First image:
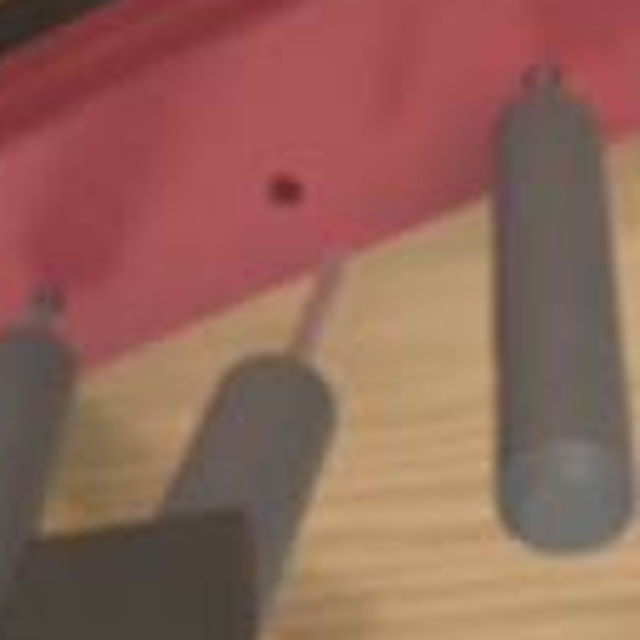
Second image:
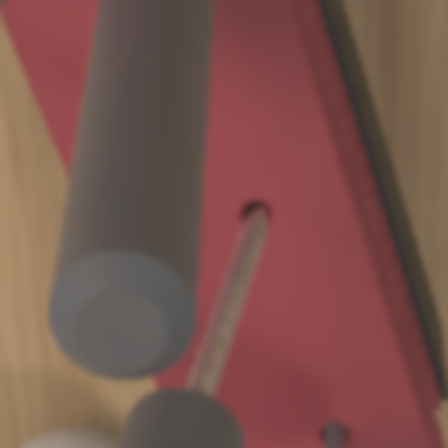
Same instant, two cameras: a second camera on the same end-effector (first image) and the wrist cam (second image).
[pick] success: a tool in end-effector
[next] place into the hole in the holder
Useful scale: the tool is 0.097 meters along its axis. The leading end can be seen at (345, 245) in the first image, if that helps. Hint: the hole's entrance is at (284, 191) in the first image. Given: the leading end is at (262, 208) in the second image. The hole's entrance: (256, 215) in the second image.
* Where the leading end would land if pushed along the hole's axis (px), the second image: (262, 156)
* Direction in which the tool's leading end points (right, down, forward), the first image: [0.13, -0.50, 0.86]
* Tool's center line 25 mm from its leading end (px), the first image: (301, 348)
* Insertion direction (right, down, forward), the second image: [0.00, -0.65, 0.76]
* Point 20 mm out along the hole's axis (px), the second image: (254, 310)
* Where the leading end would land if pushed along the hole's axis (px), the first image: (350, 188)
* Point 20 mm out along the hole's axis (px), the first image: (270, 294)
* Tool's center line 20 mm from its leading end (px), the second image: (224, 321)

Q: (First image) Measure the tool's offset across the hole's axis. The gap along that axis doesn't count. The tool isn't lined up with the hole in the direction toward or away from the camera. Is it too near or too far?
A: Too near

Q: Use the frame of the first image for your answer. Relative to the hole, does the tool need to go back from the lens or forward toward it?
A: Back from the lens, 1.3 mm.

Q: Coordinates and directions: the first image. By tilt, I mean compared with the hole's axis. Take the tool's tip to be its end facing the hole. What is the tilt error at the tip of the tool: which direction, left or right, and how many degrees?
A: Right, 7°

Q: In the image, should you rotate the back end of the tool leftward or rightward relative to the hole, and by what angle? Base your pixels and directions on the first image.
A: Rightward, 7°

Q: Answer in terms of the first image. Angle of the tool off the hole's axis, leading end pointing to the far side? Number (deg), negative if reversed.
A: 8

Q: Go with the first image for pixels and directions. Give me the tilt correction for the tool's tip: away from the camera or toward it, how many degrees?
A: Toward the camera, 8°
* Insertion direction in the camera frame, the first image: [0.03, -0.64, 0.77]

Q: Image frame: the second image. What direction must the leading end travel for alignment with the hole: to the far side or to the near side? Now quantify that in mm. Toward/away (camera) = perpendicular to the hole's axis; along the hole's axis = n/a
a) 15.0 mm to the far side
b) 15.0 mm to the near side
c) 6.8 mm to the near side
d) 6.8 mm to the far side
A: d

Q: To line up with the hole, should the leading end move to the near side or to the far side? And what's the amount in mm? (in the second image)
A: 6.8 mm to the far side
